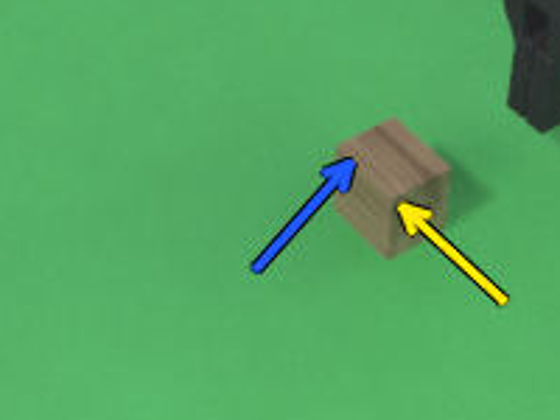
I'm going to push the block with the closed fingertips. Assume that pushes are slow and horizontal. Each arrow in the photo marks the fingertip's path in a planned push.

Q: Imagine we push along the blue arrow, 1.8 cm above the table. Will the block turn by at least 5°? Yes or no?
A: Yes
